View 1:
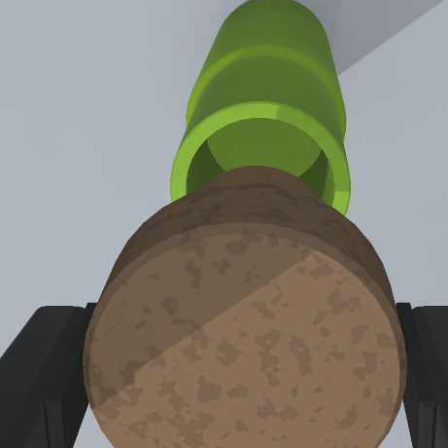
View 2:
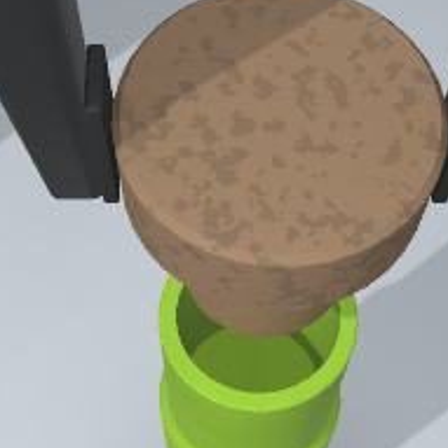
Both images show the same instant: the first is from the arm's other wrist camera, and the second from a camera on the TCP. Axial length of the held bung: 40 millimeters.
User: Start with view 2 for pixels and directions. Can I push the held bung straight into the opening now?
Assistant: Yes. It's lined up and straight, so guide it straight in.
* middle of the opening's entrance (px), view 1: (260, 189)
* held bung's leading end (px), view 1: (256, 236)
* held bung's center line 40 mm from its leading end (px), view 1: (244, 376)
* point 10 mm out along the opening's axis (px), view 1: (258, 209)
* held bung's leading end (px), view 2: (263, 261)
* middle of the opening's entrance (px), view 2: (258, 315)
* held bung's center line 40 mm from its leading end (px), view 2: (280, 111)
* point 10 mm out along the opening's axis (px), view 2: (260, 291)
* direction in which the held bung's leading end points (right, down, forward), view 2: [0.00, 0.38, 0.92]
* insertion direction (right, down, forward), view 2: [0.00, 0.38, 0.92]
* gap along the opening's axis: 21.6 mm
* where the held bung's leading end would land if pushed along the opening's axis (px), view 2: (258, 315)
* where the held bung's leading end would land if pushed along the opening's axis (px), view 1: (260, 189)
